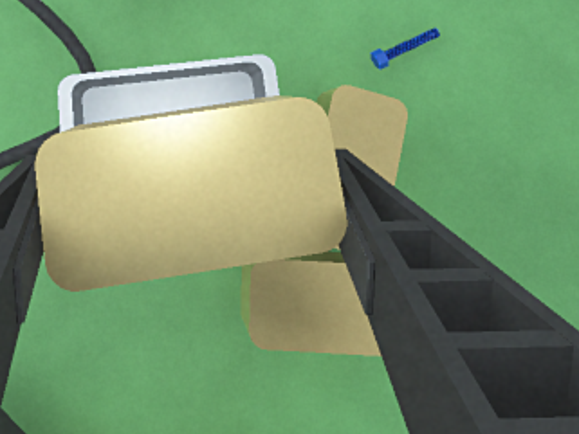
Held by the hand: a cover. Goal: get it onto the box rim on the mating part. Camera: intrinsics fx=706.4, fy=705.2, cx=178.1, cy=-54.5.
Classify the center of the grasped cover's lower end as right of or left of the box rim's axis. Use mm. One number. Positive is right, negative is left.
3.2
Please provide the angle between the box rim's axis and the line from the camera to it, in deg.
2 degrees
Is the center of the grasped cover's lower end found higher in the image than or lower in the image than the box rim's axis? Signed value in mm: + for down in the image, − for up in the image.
11.5
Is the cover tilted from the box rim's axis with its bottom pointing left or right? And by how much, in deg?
0 degrees
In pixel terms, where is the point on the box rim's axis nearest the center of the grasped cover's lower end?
[171, 115]
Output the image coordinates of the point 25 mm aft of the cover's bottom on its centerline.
[190, 190]
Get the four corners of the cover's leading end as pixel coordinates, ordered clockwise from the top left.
[56, 128], [297, 92], [319, 218], [70, 257]
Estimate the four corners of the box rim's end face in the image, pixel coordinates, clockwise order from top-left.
[57, 76], [273, 53], [288, 156], [63, 182]
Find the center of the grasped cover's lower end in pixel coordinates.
[186, 173]
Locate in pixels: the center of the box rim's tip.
[171, 115]
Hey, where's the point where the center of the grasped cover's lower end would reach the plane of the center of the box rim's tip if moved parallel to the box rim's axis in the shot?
[186, 172]
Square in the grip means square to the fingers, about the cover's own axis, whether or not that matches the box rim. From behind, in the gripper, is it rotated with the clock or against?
against
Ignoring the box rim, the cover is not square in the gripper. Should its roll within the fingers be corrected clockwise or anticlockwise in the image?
Clockwise
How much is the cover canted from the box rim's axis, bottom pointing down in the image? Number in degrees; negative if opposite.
-5
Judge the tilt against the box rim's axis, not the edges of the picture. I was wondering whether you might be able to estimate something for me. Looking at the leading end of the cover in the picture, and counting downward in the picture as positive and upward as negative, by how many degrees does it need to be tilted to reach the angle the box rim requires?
+5°
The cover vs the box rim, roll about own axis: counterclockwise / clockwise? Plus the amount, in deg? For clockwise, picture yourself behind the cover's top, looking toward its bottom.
Counterclockwise, 2 degrees
